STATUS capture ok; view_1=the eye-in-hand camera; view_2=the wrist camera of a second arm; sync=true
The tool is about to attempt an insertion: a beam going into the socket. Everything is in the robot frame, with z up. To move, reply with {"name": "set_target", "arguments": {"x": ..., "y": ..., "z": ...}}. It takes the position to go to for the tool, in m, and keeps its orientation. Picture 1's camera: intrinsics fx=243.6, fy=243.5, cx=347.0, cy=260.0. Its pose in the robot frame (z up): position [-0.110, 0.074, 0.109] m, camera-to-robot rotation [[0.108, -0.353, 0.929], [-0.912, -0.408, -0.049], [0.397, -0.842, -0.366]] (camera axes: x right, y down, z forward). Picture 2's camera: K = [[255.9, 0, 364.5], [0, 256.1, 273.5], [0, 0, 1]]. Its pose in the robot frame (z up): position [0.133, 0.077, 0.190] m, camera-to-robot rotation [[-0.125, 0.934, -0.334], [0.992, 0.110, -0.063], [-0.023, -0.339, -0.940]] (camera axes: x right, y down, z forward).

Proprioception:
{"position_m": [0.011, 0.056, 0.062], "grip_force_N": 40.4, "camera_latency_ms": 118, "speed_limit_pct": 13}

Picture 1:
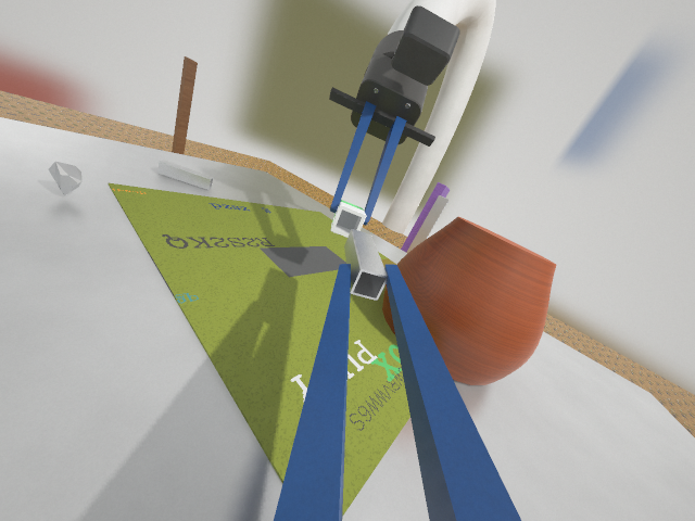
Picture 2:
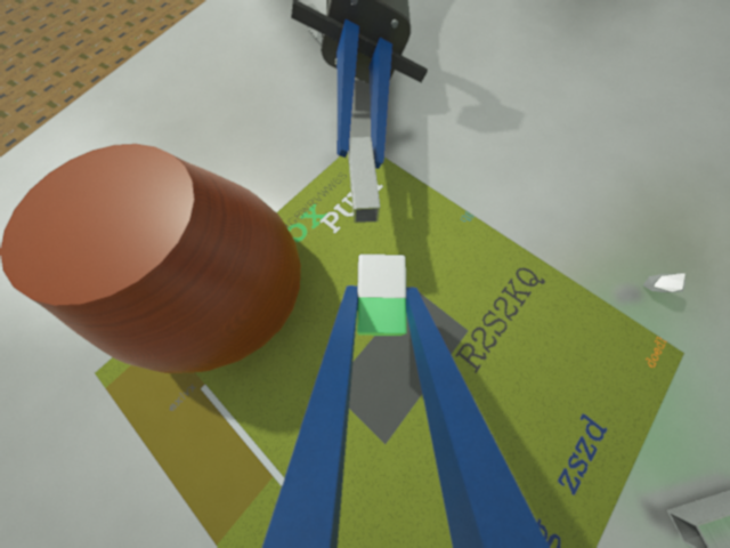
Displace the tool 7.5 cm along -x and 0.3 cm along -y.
{"name": "set_target", "arguments": {"x": -0.064, "y": 0.053, "z": 0.062}}
